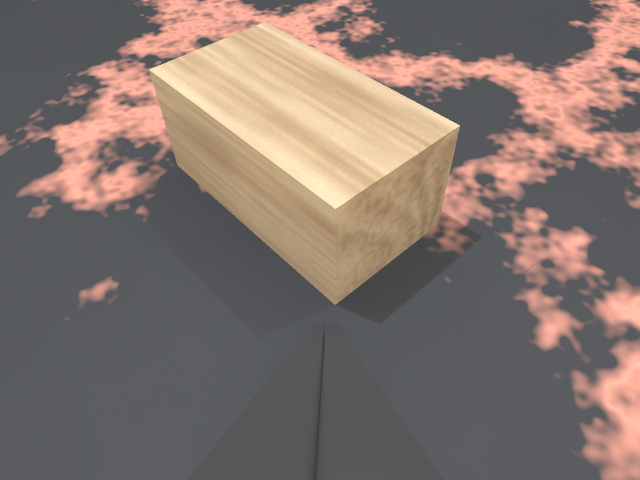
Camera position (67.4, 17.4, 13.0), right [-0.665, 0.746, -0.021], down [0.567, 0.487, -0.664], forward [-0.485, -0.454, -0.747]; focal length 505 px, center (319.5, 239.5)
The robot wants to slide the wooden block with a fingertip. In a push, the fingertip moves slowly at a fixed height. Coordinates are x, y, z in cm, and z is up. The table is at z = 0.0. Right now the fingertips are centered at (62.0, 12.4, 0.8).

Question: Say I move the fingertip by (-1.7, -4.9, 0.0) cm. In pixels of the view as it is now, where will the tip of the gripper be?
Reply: (250, 218)

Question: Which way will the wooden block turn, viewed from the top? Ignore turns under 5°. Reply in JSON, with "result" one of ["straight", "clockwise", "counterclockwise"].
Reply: {"result": "straight"}
